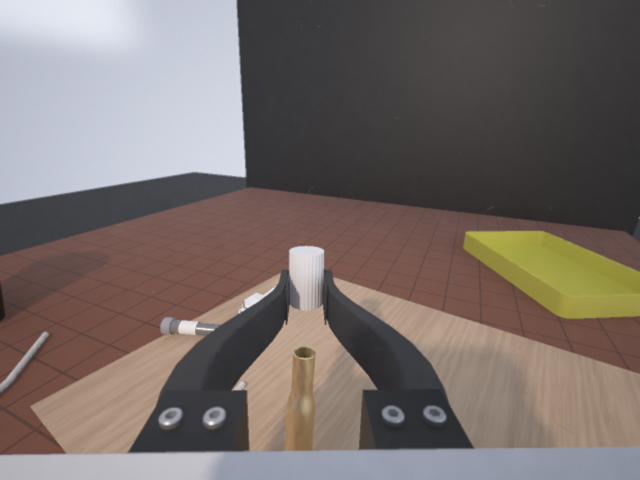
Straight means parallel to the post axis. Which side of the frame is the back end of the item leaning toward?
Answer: Left
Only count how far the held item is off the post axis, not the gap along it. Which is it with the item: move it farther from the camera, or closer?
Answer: Move it closer to the camera, 6.1 mm.
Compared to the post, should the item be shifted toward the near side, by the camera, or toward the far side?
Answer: Toward the near side, 6.1 mm.
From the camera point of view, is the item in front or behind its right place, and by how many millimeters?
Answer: Behind, 6.1 mm
